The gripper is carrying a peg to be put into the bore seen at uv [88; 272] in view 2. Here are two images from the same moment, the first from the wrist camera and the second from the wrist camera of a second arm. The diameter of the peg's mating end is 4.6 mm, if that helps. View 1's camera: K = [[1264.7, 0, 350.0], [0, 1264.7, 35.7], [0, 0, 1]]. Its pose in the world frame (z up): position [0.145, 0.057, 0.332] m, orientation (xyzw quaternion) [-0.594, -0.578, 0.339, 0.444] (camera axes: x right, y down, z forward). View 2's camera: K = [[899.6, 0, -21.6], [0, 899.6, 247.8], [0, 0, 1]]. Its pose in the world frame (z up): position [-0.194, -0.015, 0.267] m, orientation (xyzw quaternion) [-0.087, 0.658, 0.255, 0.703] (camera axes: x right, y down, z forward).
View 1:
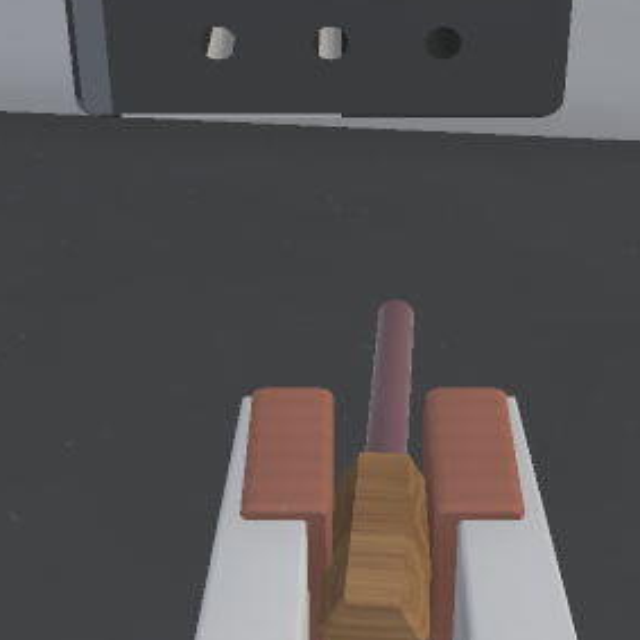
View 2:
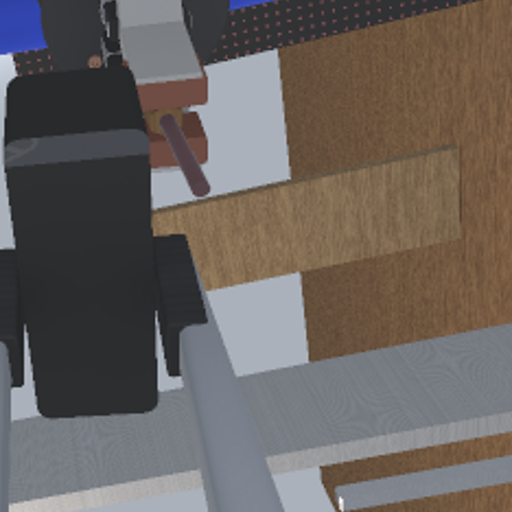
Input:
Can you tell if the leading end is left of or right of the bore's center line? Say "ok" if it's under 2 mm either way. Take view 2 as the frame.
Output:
right
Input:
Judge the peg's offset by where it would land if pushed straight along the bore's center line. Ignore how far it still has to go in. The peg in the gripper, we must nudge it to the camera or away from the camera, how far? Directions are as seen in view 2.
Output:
Away from the camera, 2.9 mm.
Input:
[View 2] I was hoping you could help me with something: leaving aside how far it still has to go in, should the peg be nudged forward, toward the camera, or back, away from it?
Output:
back
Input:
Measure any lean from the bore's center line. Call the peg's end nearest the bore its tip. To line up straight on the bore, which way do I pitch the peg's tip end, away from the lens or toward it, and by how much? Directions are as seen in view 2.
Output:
Toward the lens, 5°
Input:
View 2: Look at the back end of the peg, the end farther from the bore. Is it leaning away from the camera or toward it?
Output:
Toward it
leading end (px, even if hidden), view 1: (396, 313)
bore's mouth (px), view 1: (443, 43)
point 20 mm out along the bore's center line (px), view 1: (453, 116)
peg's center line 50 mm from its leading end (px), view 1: (375, 595)
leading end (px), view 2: (201, 190)
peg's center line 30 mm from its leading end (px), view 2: (171, 129)
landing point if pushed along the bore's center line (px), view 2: (216, 238)
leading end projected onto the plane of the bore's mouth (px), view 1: (391, 221)
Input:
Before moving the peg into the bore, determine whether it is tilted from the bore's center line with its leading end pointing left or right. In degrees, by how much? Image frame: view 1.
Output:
right, 4°
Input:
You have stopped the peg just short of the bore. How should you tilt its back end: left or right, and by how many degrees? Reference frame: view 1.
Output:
Right, 4°
